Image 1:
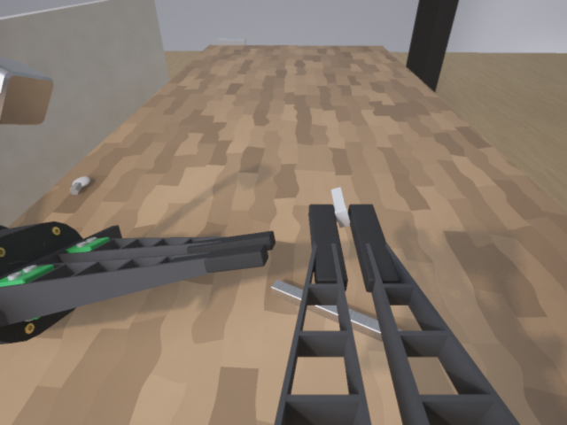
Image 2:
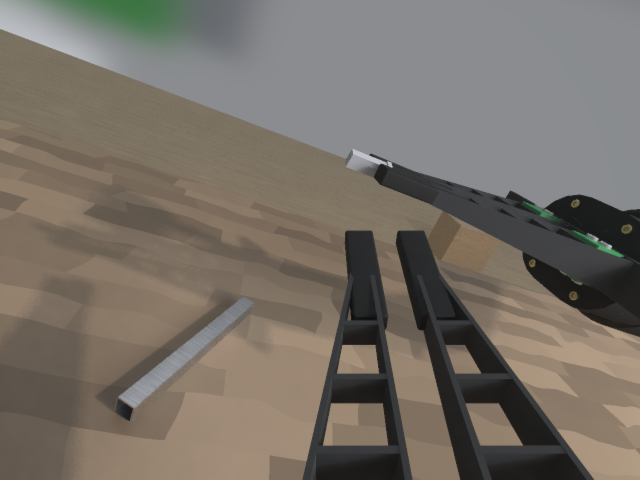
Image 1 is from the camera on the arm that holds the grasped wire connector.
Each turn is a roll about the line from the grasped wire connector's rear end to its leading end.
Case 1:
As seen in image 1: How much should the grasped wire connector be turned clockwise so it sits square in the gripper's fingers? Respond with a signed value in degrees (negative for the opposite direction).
18
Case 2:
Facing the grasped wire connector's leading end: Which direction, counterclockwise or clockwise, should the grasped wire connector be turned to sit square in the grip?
counterclockwise
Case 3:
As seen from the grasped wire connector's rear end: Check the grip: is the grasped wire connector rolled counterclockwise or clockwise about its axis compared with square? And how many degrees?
counterclockwise, 18 degrees
